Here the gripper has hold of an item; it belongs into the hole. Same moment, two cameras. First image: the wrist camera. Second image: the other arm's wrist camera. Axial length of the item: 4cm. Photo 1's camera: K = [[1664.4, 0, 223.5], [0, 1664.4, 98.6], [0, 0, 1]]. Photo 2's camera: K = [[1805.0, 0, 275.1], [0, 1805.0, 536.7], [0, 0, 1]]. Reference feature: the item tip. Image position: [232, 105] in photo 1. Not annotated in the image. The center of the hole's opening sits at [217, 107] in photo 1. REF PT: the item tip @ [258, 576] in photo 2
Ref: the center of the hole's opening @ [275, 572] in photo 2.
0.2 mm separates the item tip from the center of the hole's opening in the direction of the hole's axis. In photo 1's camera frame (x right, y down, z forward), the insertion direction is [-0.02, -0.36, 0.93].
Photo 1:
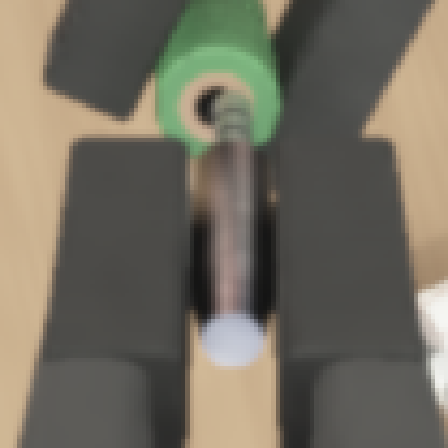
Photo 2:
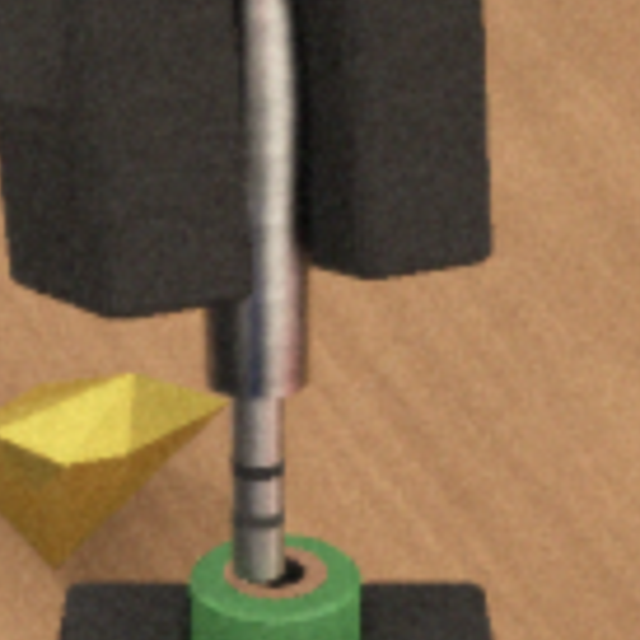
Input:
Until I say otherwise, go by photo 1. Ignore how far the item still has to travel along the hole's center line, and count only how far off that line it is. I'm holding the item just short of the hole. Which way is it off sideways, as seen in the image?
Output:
Right.
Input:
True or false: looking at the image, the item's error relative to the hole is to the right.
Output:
True
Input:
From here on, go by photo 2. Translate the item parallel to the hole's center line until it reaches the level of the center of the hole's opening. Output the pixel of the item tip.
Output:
[258, 579]
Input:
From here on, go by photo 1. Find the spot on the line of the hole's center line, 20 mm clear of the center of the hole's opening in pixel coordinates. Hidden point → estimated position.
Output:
[221, 198]
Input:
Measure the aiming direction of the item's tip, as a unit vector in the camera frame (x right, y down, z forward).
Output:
[0.00, -0.42, 0.91]
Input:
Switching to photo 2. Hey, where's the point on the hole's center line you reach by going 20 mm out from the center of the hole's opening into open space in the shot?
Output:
[275, 294]
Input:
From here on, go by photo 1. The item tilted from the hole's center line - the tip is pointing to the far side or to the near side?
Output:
near side
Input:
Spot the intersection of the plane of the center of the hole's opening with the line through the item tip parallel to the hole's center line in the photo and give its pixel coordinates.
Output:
[232, 104]
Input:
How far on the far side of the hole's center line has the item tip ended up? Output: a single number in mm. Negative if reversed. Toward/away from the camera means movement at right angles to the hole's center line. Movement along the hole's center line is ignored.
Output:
-0.2
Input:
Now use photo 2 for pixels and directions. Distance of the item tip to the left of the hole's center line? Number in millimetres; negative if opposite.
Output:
1.2
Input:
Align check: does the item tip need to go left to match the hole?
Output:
no
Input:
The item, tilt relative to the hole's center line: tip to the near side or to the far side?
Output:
near side
